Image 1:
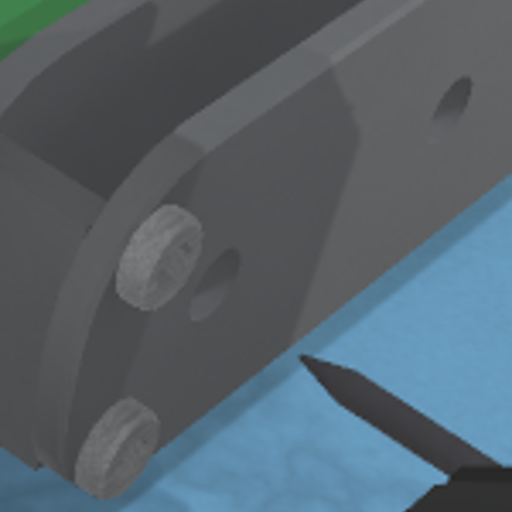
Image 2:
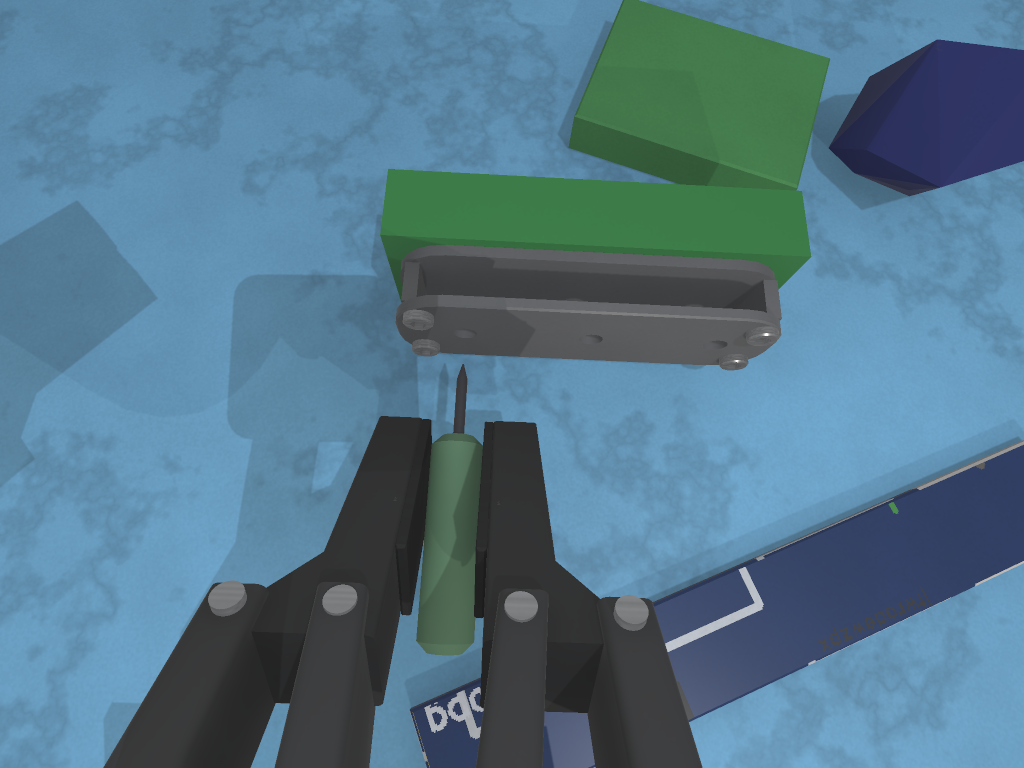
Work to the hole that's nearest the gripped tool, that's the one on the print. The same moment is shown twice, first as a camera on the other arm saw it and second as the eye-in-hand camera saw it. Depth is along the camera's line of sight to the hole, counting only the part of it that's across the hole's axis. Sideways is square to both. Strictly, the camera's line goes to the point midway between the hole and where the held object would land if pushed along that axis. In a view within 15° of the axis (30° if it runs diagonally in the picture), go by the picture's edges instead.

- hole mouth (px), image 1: (215, 284)
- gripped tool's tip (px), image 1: (299, 356)
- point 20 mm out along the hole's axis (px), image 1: (491, 462)
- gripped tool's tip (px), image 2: (463, 364)
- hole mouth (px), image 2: (465, 333)
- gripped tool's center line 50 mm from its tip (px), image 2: (447, 611)
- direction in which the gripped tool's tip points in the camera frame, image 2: [0.04, -0.95, 0.31]
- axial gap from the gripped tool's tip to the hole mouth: 6.7 mm
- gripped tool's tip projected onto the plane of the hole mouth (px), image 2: (465, 335)
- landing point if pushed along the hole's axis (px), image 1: (211, 298)
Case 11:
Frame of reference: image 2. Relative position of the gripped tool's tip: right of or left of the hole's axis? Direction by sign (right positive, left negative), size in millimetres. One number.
0.0
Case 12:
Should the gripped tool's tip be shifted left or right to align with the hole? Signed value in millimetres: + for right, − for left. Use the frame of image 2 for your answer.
0.0
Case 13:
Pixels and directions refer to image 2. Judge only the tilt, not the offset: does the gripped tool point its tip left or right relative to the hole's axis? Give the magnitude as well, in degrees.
0°
